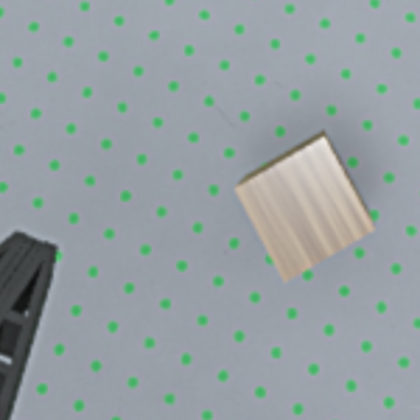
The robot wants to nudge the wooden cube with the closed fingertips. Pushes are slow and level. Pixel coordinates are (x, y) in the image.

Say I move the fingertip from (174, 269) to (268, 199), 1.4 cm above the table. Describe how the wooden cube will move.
It slides, and turns clockwise by about 15° (seen from above).
